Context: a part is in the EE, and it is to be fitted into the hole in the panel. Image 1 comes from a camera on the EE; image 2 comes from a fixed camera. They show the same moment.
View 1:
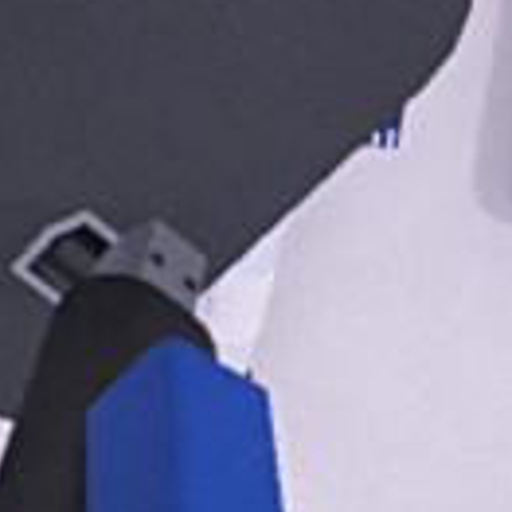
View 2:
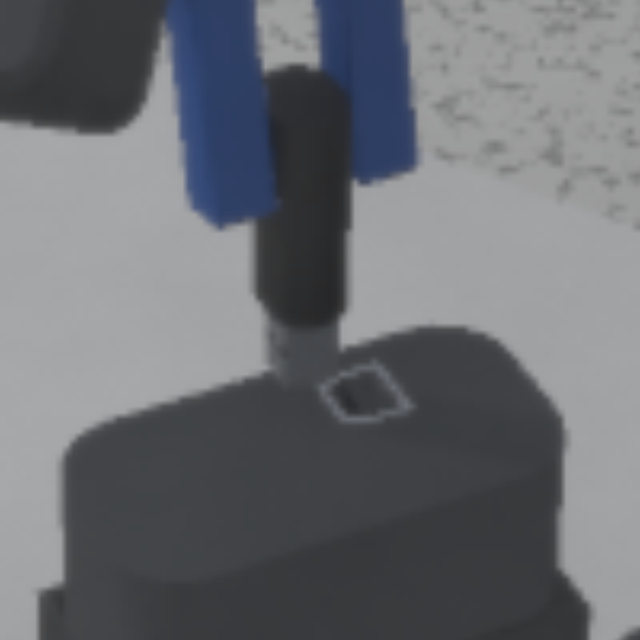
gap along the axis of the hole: 4.9 mm
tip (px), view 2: (299, 369)

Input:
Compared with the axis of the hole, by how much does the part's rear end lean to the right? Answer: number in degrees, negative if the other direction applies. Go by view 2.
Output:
0
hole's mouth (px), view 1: (85, 269)

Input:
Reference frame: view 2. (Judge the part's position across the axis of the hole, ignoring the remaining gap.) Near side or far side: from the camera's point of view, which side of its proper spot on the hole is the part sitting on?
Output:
Near side

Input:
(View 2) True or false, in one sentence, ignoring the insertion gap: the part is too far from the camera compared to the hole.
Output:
False, it is not too far from the camera.

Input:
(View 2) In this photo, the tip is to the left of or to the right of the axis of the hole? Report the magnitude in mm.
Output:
left, 8.3 mm

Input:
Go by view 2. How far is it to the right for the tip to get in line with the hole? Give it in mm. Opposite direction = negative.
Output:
8.3
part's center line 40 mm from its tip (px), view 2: (301, 124)
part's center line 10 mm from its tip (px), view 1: (139, 327)
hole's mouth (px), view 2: (362, 395)
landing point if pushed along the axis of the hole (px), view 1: (163, 235)
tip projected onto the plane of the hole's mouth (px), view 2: (299, 398)
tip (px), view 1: (155, 264)
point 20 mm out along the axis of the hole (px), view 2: (364, 276)
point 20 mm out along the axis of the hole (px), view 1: (42, 397)

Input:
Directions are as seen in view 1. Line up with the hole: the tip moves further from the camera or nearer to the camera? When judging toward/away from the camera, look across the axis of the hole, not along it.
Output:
further

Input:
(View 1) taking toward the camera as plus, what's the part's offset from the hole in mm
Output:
+5.9 mm
